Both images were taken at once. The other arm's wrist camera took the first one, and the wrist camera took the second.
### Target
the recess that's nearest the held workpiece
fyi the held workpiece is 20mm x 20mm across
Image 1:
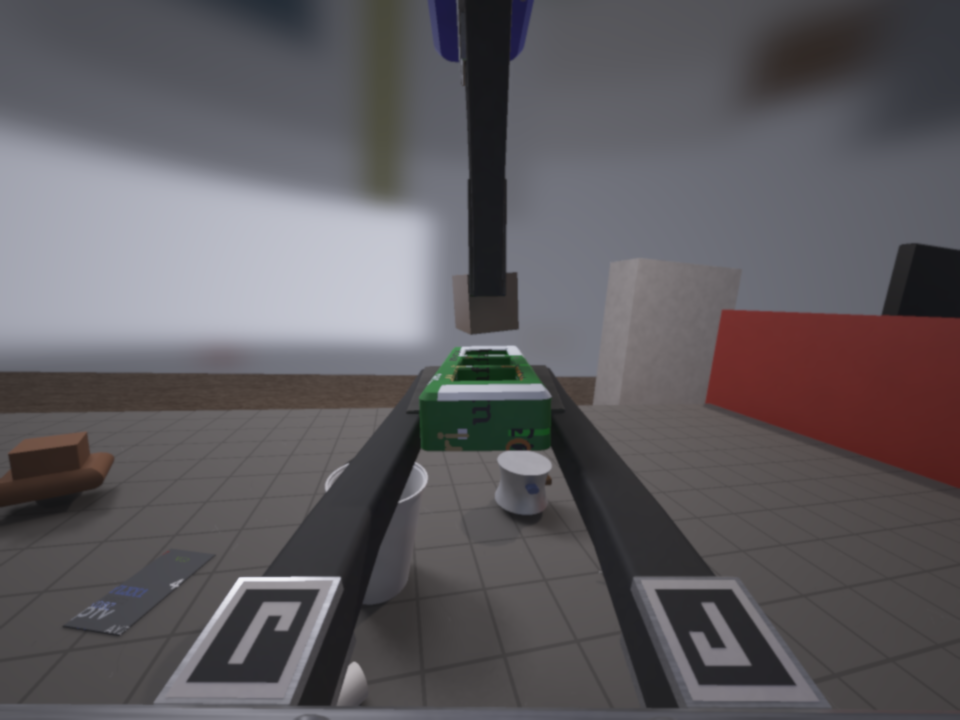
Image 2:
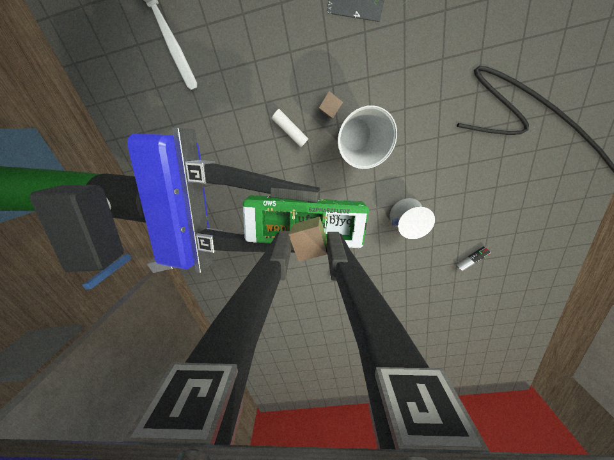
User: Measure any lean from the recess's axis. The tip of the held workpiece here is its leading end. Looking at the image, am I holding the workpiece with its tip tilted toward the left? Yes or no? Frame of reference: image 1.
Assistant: No
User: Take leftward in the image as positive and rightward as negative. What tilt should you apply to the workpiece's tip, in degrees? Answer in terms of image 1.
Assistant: 2°
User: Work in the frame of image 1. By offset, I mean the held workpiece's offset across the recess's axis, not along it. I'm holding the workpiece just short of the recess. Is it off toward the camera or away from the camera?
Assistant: It's off away from the camera.
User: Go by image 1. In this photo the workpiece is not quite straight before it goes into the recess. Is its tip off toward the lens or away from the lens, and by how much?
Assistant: Away from the lens, 4°
